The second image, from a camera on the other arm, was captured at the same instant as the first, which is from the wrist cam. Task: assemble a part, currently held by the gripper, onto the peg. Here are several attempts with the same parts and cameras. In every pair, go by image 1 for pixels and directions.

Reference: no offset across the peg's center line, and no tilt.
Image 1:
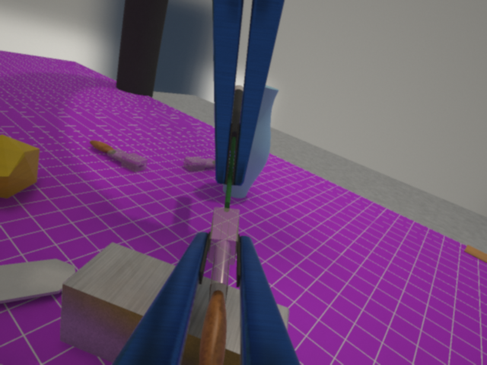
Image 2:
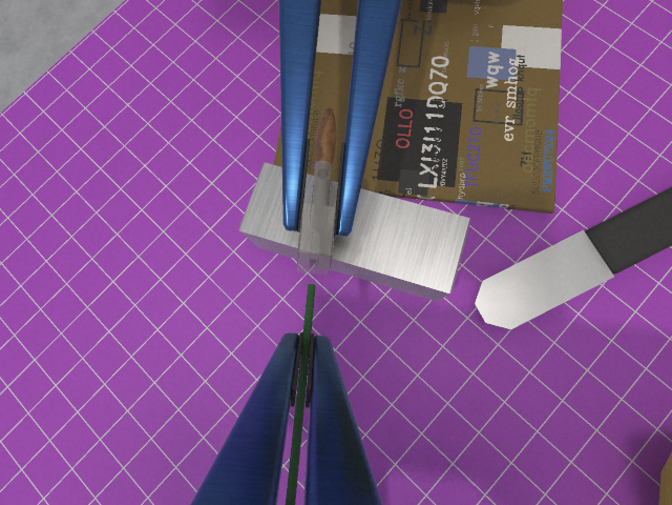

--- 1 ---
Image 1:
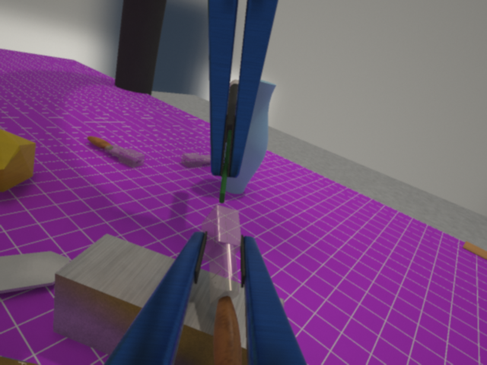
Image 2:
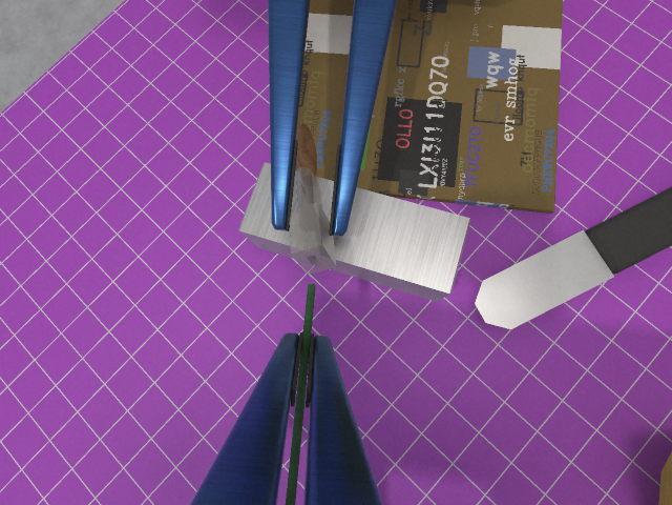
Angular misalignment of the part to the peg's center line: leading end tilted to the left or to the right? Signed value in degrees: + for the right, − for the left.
-8
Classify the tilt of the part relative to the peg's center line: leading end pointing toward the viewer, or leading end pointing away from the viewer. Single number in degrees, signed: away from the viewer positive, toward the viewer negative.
-8
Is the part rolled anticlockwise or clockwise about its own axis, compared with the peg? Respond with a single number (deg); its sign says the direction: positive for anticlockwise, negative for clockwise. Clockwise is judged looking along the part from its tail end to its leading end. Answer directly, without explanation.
-24
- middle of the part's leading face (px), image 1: [219, 217]
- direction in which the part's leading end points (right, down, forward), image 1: [-0.10, -0.73, 0.68]

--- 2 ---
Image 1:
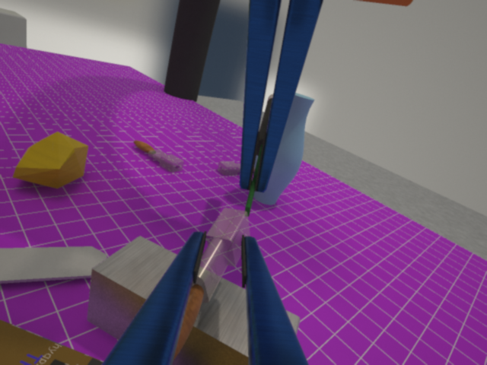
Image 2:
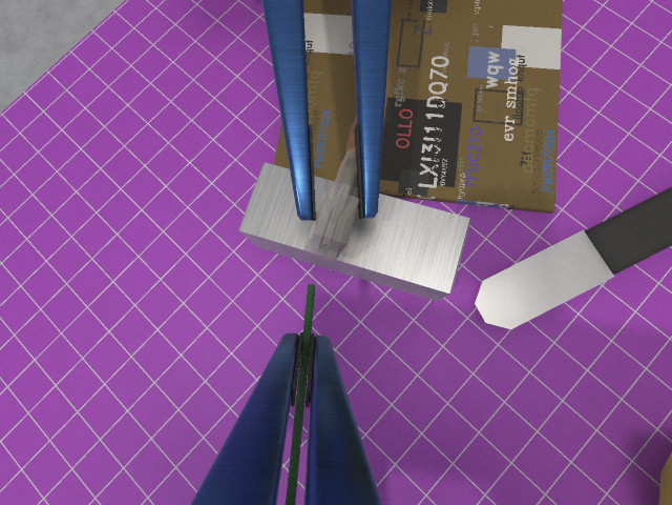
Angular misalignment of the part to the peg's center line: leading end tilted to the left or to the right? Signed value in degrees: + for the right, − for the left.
11
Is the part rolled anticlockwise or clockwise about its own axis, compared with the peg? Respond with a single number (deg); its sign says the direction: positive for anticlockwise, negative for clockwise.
11
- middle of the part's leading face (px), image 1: [237, 222]
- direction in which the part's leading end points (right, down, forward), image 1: [0.36, -0.55, 0.76]

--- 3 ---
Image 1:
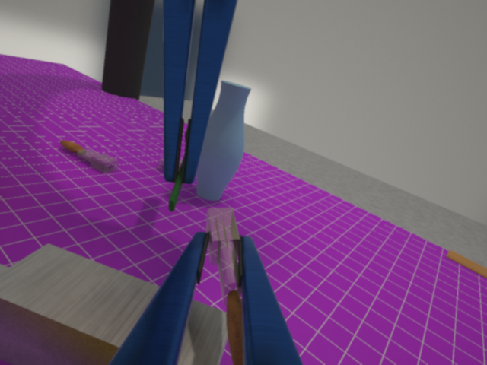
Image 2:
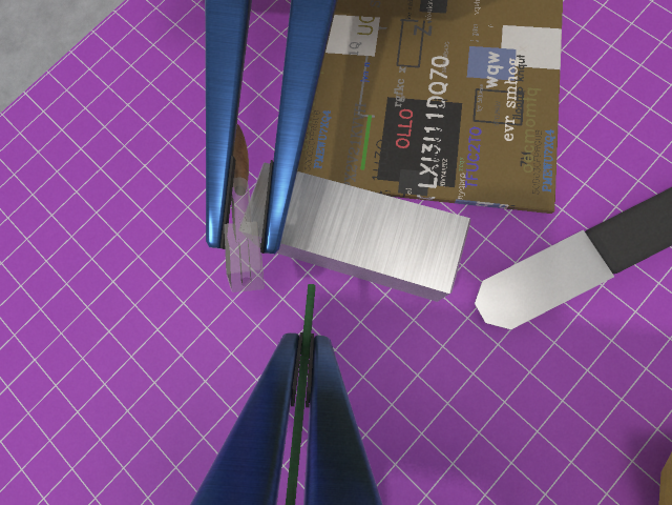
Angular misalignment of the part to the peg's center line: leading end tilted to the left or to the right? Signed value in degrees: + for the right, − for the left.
-13
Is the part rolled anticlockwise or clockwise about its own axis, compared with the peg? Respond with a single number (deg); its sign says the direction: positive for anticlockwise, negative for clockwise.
0
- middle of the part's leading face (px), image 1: [218, 219]
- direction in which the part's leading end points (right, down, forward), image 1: [-0.19, -0.63, 0.75]
